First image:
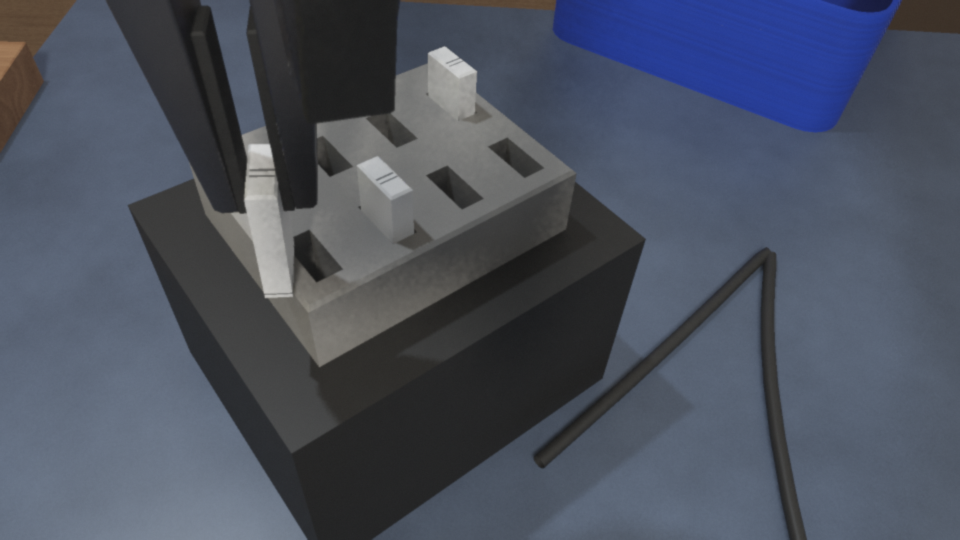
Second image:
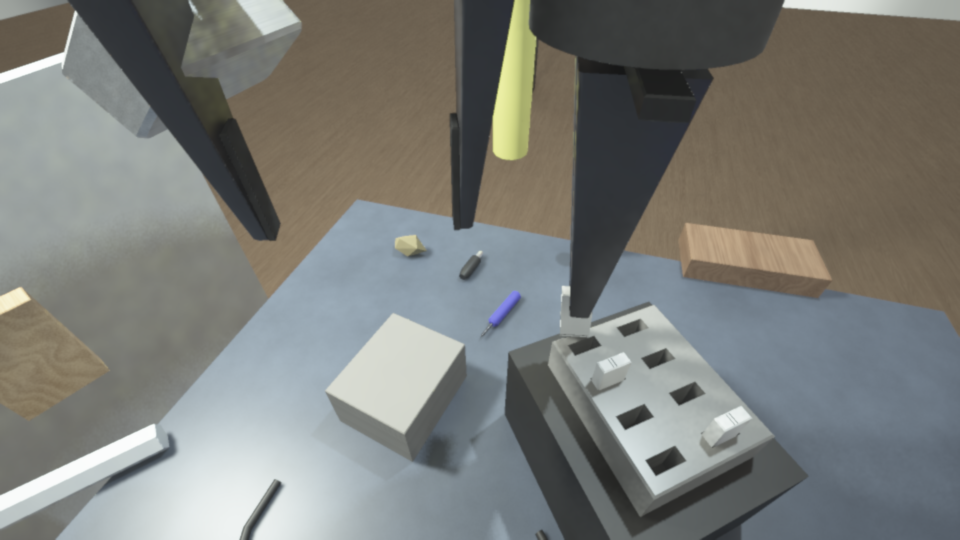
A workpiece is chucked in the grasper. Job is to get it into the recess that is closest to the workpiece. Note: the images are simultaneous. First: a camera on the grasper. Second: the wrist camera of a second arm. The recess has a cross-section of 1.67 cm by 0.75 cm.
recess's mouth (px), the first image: (312, 255)
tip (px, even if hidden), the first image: (280, 272)
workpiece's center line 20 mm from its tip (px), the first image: (270, 217)
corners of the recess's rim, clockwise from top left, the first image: (282, 241), (309, 229), (343, 269), (316, 282)
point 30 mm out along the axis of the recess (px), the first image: (295, 162)
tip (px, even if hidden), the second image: (574, 332)
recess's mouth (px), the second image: (584, 345)
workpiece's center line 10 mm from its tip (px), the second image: (575, 321)
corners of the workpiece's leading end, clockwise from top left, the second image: (560, 327), (587, 329), (587, 336), (560, 335)
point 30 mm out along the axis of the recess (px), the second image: (594, 309)
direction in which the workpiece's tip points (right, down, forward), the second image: [0.08, 0.68, 0.73]
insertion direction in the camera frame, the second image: [-0.01, 0.71, 0.70]
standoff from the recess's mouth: 1 mm
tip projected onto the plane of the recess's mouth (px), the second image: (573, 333)
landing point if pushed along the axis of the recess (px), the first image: (281, 274)
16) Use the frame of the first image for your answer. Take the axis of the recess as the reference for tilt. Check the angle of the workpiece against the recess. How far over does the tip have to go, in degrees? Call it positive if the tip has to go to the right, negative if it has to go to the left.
+2°
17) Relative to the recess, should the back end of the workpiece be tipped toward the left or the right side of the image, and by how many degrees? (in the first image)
Toward the left side, 2 degrees
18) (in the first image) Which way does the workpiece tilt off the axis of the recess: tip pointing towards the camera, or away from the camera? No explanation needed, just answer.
away
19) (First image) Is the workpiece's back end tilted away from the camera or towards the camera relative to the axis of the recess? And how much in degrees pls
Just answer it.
towards, 5°
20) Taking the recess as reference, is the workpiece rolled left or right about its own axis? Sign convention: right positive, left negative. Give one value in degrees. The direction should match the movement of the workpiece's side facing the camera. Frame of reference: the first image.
-30
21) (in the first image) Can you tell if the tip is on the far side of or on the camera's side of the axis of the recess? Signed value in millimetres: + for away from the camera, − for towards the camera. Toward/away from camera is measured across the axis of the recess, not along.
-4
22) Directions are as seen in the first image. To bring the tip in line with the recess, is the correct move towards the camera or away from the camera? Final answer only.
away
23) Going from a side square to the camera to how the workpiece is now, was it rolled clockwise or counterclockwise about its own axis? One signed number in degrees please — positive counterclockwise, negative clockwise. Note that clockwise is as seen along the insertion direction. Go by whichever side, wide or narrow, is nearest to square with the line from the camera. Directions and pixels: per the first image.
-10
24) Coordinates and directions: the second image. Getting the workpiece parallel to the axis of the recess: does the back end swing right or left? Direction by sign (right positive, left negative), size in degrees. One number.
4
